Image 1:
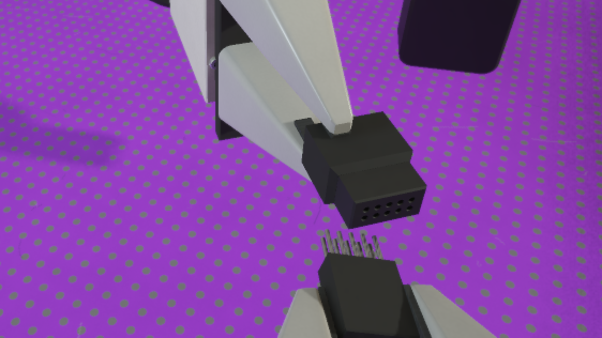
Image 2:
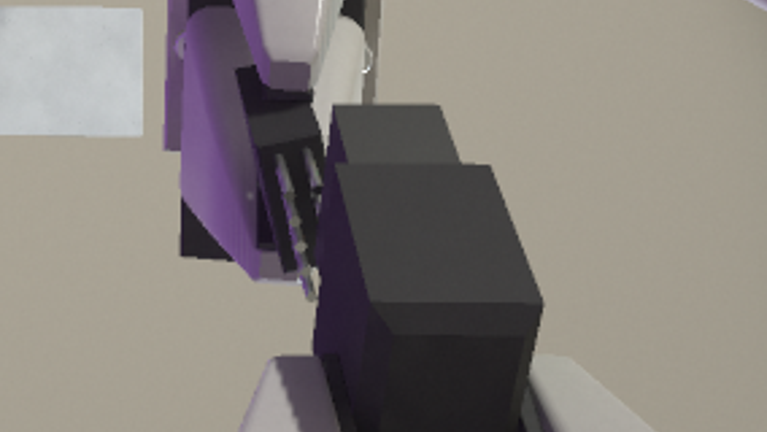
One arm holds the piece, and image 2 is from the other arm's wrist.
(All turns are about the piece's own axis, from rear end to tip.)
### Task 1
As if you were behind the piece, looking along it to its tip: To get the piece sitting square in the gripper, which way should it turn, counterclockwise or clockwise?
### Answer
Counterclockwise
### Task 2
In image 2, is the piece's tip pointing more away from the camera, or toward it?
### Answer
Toward
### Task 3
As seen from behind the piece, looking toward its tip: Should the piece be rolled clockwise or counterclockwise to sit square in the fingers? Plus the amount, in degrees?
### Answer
Counterclockwise, 14°
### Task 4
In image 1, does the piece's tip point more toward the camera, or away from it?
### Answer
Away
